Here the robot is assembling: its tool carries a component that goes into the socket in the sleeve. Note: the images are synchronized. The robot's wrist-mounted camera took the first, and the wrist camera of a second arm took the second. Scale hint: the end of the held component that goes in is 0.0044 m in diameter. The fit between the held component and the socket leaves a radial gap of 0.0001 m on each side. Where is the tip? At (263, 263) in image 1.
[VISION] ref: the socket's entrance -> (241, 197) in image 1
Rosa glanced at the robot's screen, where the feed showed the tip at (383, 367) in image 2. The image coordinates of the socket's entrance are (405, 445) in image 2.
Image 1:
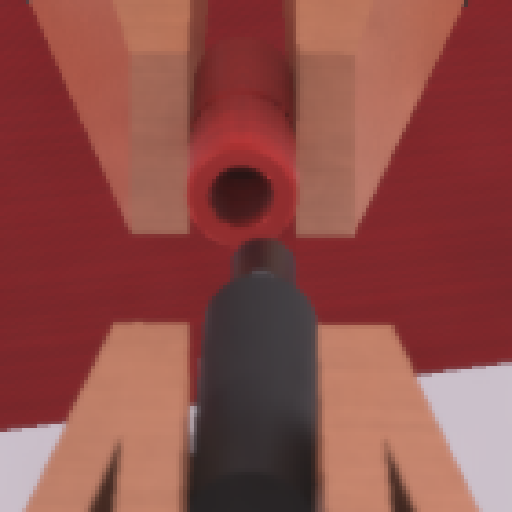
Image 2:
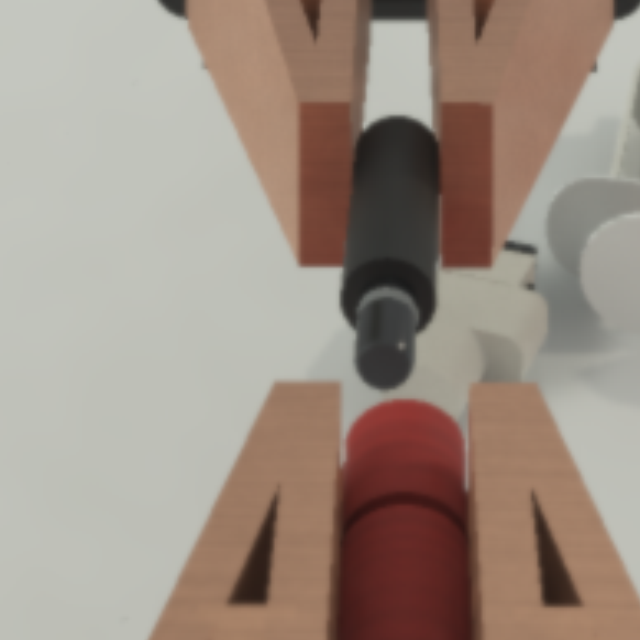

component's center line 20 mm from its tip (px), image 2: (393, 223)

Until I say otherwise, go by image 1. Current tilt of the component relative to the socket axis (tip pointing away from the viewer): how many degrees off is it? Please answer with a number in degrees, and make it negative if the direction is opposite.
-2
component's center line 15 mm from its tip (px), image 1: (257, 376)
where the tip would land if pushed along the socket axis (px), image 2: (382, 453)
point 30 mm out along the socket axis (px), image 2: (405, 205)
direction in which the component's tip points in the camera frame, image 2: [-0.04, 0.31, -0.95]
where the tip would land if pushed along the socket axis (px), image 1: (263, 205)
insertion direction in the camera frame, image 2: [-0.02, 0.35, -0.94]
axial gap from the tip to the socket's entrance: 9 mm

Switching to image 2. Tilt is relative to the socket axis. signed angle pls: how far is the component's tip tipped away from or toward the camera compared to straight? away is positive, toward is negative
-2°
